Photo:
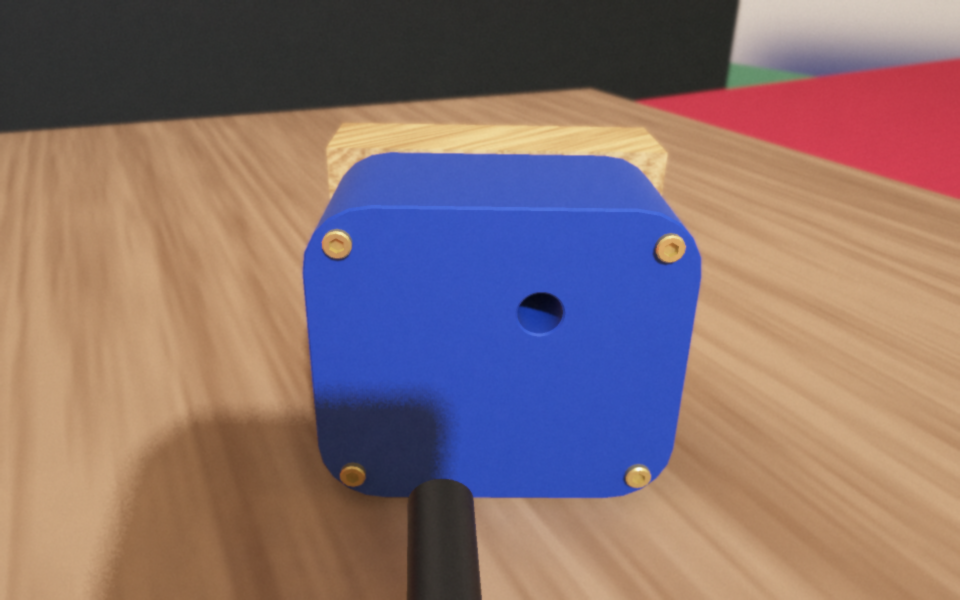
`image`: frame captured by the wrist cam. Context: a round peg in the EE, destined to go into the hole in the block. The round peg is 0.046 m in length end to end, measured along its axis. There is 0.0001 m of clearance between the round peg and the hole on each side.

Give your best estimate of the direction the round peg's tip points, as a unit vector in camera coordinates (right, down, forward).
[-0.07, -0.55, 0.83]
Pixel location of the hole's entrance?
(540, 314)
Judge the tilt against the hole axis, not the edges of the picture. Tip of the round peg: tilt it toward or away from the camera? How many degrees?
Away, 8°
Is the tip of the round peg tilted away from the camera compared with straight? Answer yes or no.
no
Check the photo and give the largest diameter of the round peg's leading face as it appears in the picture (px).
47 px
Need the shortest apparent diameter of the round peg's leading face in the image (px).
32 px
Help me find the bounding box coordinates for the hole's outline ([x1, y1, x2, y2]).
[517, 293, 563, 334]
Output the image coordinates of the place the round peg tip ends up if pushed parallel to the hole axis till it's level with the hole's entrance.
(448, 313)
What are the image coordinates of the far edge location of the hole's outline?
(541, 334)
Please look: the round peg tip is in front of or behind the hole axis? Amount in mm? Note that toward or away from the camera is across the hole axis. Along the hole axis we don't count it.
In front, 1.3 mm
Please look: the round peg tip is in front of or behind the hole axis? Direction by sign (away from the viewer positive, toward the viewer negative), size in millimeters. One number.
-1.3
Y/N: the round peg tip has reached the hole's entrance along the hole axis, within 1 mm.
No
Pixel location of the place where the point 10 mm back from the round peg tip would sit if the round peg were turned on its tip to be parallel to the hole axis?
(437, 571)
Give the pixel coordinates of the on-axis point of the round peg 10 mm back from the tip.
(443, 581)
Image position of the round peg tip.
(440, 495)
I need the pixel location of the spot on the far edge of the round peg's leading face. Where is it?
(442, 510)
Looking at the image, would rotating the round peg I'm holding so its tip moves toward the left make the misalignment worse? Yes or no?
Yes
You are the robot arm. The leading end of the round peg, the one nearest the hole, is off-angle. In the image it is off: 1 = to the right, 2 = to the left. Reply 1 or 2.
2
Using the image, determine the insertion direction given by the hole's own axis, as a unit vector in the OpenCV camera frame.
[-0.02, -0.44, 0.90]
